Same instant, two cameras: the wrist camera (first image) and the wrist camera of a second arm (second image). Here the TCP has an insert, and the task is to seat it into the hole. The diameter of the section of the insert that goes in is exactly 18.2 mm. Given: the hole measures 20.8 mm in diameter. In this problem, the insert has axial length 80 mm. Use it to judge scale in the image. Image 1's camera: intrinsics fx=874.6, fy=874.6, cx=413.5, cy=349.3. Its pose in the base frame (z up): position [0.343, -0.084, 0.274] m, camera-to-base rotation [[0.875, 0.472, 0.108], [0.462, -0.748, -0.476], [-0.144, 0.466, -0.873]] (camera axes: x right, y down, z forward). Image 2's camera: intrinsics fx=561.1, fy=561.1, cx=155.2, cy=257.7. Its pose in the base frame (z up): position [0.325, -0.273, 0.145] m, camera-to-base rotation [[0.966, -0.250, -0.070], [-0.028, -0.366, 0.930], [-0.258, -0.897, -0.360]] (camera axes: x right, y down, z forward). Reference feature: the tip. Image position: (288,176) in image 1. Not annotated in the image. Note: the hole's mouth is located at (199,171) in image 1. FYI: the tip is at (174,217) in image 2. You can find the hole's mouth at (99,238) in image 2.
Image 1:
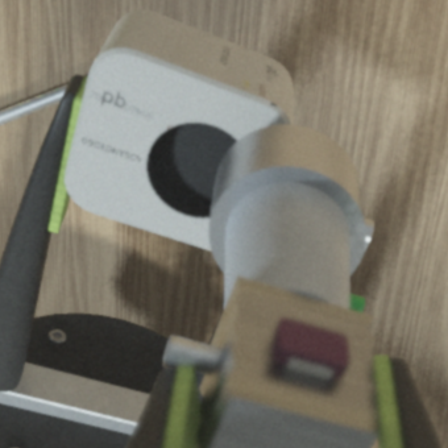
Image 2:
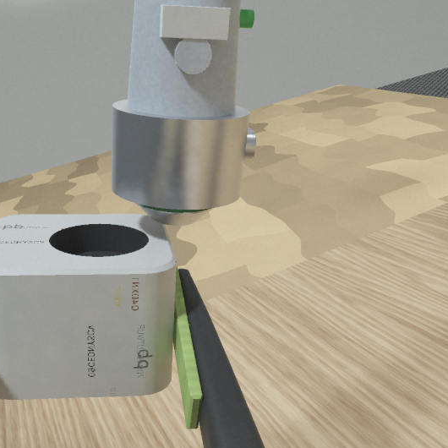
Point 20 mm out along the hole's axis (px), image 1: (190,217)
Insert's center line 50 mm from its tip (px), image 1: (287,323)
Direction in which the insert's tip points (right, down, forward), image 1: [-0.11, -0.61, 0.78]
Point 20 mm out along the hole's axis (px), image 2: (98,143)
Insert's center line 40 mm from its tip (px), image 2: (186,22)
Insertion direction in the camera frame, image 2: [-0.03, 0.93, 0.36]
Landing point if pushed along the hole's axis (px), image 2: (173,228)
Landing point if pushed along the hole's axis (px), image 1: (288,171)
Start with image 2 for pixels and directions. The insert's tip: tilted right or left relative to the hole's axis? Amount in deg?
Left, 1°
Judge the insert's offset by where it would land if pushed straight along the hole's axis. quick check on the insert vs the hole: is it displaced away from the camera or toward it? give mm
away from the camera, 7.7 mm
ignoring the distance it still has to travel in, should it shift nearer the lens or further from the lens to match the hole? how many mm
nearer the lens, 7.7 mm
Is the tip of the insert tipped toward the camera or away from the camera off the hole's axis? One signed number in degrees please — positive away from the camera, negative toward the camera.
+2
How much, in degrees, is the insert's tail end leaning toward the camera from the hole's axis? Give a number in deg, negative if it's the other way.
+2
